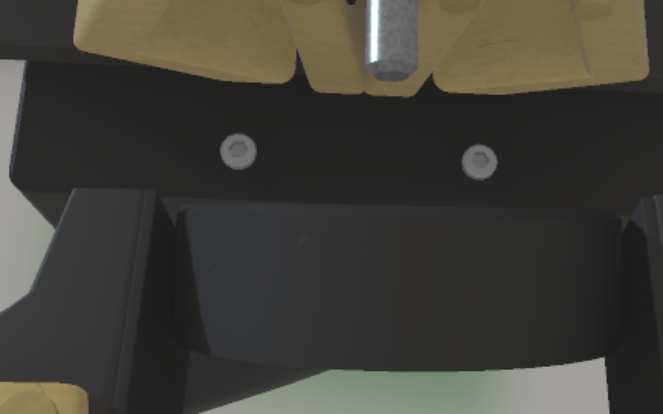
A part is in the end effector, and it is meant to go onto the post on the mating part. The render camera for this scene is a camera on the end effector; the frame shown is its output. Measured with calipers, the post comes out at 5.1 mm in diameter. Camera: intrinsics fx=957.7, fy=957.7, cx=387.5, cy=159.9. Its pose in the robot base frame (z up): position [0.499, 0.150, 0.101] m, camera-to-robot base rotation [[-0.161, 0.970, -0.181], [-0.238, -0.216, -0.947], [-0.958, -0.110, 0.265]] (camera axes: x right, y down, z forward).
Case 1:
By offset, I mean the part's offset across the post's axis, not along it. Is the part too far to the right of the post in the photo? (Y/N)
Y
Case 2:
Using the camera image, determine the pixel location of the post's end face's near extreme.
[391, 71]
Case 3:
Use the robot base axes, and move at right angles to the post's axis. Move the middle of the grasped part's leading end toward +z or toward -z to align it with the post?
+z
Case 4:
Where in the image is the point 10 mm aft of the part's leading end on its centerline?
[396, 315]
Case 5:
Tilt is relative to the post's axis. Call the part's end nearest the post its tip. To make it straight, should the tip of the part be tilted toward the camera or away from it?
The tip should be tilted 9.5° away from the camera.
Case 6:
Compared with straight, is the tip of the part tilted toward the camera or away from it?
The tip is tilted 9.5° toward the camera.
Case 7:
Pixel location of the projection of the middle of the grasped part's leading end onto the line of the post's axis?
[389, 209]
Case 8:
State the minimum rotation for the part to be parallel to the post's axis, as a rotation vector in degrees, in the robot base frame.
[1, 2, 9]
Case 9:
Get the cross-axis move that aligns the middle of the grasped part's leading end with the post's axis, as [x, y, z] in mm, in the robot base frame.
[0.2, -0.9, 1.1]
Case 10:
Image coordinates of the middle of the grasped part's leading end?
[398, 207]
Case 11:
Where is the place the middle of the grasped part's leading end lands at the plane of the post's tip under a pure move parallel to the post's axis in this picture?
[400, 72]
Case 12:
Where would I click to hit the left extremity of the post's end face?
[373, 76]
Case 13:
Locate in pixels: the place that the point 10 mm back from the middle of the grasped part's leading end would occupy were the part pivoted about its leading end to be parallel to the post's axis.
[397, 316]
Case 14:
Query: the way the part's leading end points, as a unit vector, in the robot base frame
[-0.98, 0.16, 0.11]
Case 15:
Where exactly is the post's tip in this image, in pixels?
[391, 76]
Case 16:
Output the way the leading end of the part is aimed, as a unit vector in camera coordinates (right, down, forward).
[0.01, -1.00, 0.05]
